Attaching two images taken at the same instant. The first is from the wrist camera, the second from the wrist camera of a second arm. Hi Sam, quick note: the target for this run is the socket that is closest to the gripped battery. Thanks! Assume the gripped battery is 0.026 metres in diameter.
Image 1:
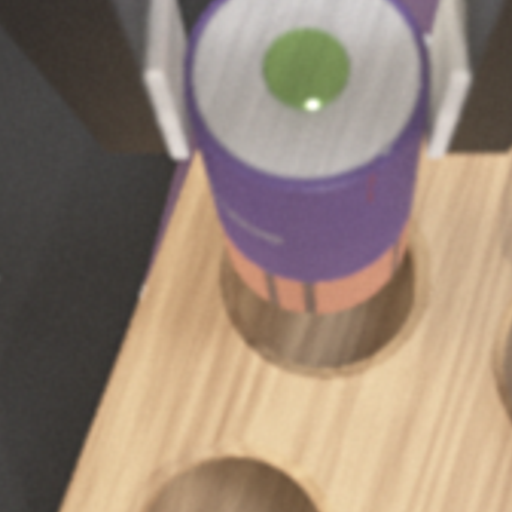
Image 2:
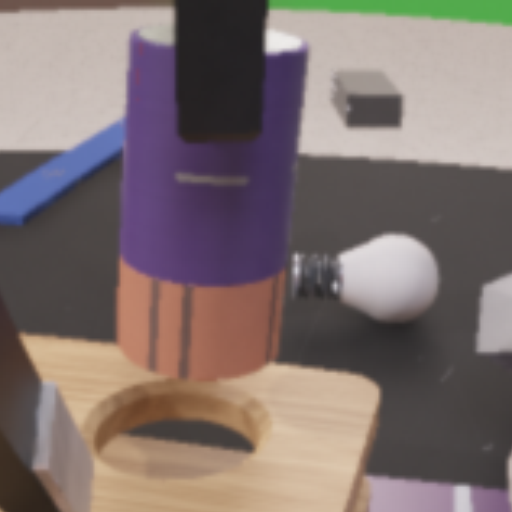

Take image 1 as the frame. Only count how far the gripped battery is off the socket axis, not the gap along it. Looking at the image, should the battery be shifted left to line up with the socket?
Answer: No

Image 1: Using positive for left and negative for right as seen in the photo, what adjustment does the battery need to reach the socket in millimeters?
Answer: -1 mm

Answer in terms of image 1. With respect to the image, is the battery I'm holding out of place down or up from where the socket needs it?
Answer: up

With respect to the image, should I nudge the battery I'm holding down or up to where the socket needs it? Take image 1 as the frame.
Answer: down

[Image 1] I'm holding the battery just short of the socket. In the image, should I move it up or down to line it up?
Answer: down

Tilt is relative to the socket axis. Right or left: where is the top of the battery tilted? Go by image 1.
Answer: left

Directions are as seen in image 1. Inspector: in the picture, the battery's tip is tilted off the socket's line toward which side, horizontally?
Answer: Right

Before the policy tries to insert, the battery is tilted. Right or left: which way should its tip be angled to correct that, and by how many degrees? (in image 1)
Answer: Left, 2 degrees

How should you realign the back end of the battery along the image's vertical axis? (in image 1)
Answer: Tilt it down
